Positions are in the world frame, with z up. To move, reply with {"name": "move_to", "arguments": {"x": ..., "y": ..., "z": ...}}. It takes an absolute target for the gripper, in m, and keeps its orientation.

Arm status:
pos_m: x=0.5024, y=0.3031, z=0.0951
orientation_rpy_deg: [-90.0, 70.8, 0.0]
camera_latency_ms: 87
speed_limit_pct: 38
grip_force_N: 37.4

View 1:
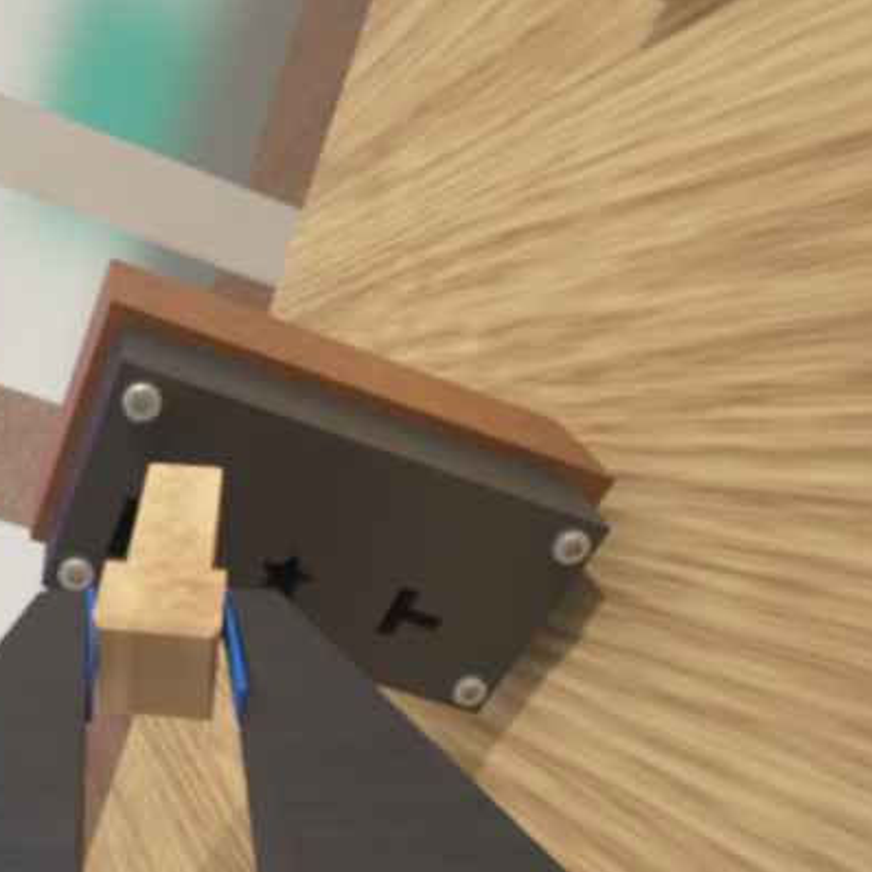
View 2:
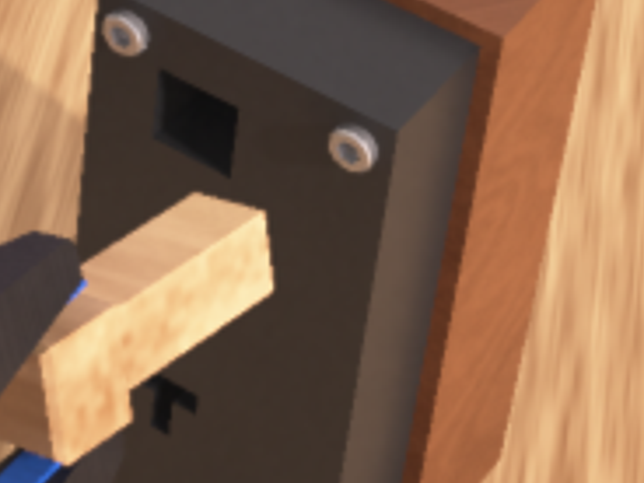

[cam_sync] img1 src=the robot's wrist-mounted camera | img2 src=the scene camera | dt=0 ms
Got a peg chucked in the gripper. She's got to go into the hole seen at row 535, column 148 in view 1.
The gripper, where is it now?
x=0.5024, y=0.3031, z=0.0951
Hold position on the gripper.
{"name": "move_to", "arguments": {"x": 0.5024, "y": 0.3031, "z": 0.0951}}
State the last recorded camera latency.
87 ms
